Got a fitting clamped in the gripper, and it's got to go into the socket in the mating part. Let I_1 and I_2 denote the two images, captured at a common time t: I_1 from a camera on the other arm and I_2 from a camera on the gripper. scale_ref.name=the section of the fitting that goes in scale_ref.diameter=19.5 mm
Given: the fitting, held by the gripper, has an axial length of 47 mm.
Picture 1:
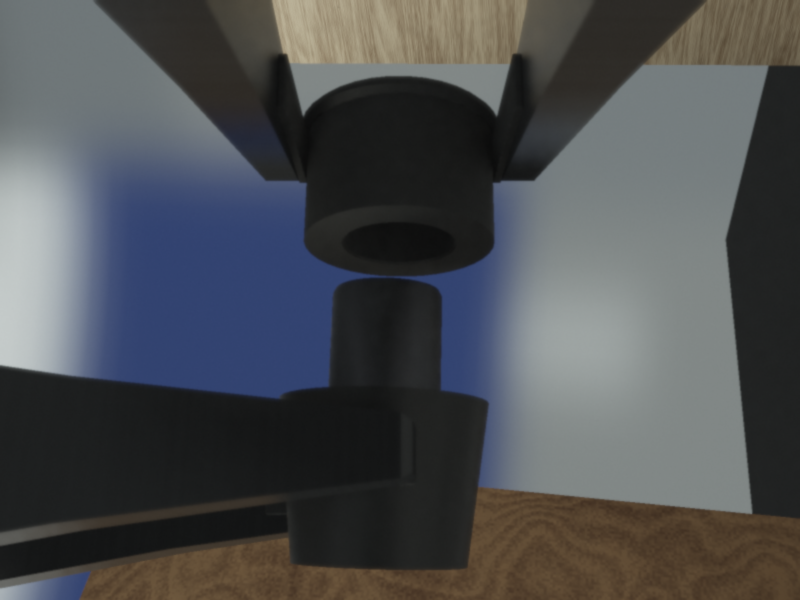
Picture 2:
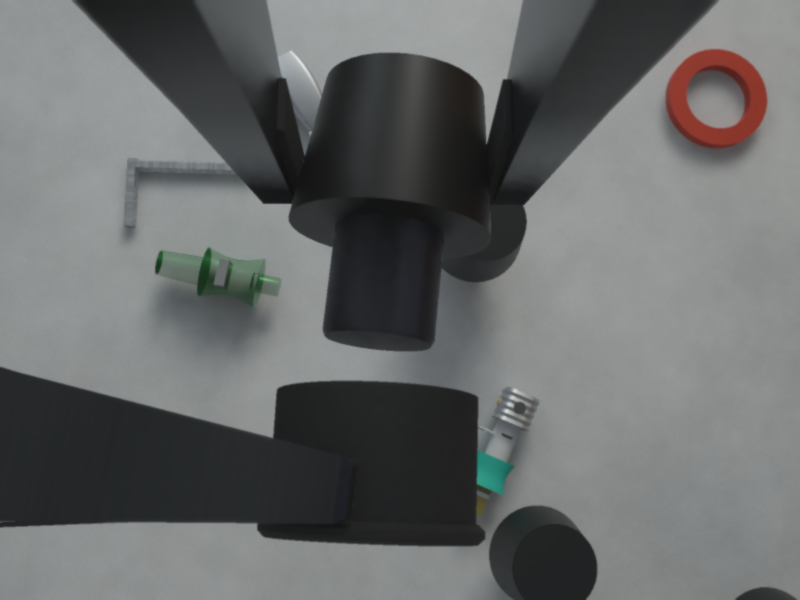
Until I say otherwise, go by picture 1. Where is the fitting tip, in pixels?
(387, 291)
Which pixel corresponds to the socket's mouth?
(399, 244)
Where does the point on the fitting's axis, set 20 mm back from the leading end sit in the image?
(384, 403)
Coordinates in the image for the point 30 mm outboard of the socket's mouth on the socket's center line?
(397, 407)
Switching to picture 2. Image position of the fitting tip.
(377, 341)
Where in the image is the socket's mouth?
(377, 395)
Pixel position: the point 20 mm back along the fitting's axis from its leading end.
(389, 230)
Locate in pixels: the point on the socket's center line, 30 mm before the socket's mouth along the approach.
(385, 229)
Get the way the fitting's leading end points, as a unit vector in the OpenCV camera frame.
[-0.10, 0.97, -0.21]
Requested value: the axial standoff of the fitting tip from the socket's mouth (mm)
9
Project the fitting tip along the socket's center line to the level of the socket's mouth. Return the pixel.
(375, 394)
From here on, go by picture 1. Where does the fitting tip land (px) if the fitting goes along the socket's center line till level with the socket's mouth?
(388, 244)
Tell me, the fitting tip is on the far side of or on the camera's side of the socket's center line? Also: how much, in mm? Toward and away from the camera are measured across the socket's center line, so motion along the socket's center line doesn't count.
0 mm
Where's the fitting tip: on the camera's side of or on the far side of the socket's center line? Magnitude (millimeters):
0 mm
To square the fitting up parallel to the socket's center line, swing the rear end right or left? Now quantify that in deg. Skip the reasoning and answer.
1° right
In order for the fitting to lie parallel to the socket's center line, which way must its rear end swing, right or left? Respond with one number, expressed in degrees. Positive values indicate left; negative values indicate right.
-1
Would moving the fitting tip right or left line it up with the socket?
right
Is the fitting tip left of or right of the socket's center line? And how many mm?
2 mm left
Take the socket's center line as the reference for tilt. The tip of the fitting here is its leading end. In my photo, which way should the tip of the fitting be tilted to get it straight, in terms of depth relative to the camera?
Away from the camera
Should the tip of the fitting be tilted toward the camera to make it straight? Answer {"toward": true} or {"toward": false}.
{"toward": false}
